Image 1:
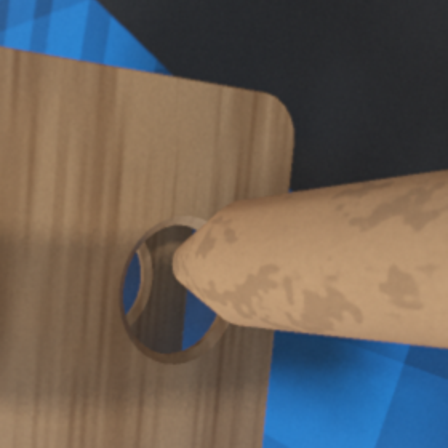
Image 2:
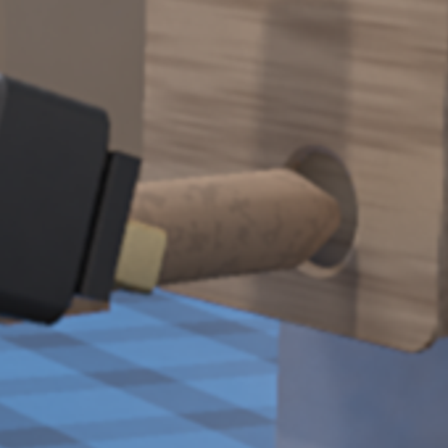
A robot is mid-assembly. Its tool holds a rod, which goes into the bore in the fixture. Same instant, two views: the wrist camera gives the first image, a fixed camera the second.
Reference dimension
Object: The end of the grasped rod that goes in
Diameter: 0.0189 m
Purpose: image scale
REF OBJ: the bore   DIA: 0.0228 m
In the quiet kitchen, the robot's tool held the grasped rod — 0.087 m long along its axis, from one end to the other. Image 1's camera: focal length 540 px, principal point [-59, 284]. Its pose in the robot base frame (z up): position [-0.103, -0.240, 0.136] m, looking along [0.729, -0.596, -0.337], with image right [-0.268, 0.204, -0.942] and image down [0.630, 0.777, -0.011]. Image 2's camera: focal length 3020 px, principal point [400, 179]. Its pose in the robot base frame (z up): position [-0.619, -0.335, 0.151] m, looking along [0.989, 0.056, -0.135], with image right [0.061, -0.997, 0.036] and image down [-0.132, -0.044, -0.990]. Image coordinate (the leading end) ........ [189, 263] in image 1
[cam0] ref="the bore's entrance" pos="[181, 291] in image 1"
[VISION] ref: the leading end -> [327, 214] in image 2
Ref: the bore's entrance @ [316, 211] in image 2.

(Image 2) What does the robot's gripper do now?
Swing the rod's back end 4° to the far side, pivoting on its leading end. Move the rod 4.7 mm to the far side. Then guide it straight in.
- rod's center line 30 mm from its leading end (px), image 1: [386, 260]
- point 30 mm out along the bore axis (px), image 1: [368, 319]
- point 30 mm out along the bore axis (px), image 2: [192, 222]
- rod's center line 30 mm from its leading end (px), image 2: [211, 227]
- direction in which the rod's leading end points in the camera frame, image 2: [0.69, -0.07, 0.72]
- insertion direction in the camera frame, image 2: [0.75, -0.06, 0.66]
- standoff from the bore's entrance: 1.4 mm
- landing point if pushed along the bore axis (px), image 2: [332, 214]
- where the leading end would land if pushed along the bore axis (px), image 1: [183, 263]
